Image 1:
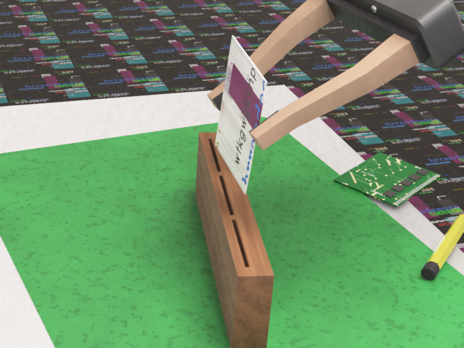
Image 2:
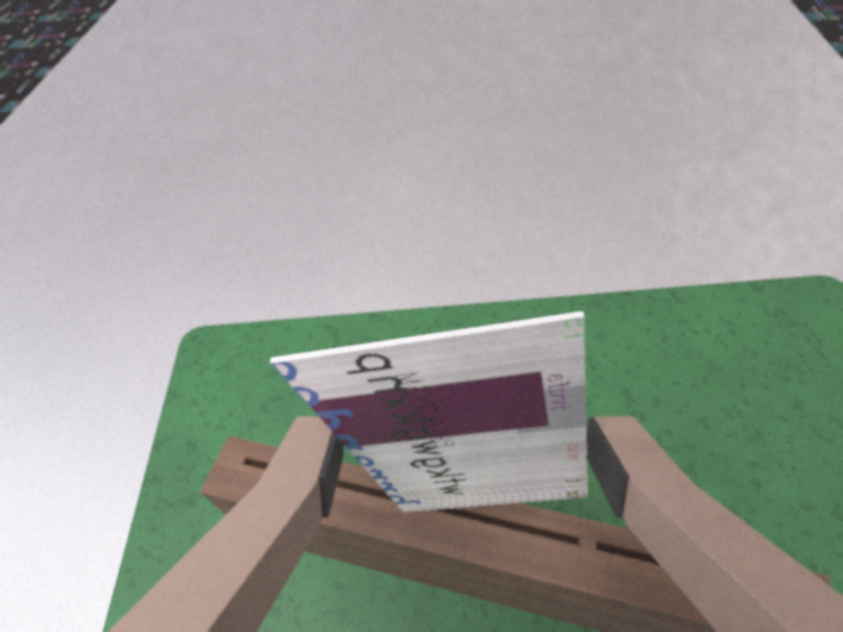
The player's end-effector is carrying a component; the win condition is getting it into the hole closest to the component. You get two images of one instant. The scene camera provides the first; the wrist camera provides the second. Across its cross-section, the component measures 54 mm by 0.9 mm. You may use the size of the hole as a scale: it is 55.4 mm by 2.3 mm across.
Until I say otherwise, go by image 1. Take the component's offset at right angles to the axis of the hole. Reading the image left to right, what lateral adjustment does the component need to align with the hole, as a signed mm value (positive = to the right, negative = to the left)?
-1.3 mm

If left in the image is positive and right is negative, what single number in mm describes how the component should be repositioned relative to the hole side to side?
+1.3 mm

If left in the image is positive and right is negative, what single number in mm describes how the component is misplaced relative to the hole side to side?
-1.3 mm

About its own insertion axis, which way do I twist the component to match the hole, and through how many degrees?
Clockwise, through 14 degrees.

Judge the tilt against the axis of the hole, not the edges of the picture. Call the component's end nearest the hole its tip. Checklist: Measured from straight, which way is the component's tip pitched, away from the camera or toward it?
The tip is pitched 11° away from the camera.

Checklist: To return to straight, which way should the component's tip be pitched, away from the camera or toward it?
The tip should be pitched 11° toward the camera.

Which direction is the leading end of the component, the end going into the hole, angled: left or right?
left

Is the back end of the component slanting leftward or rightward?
It slants rightward.
